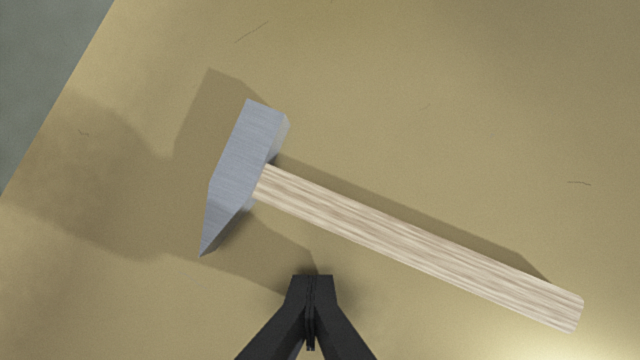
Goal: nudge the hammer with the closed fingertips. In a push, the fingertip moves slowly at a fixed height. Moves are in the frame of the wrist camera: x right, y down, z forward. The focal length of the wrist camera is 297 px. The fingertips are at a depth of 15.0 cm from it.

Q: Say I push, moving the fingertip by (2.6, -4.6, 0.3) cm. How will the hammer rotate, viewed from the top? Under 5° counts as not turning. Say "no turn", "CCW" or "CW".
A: CCW
